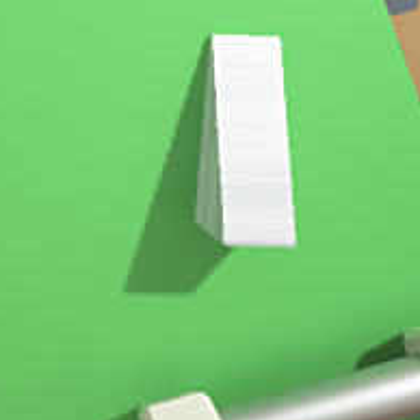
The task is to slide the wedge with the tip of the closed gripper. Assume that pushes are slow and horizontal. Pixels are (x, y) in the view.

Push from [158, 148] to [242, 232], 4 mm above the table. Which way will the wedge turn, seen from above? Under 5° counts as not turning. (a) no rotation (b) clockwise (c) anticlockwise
c
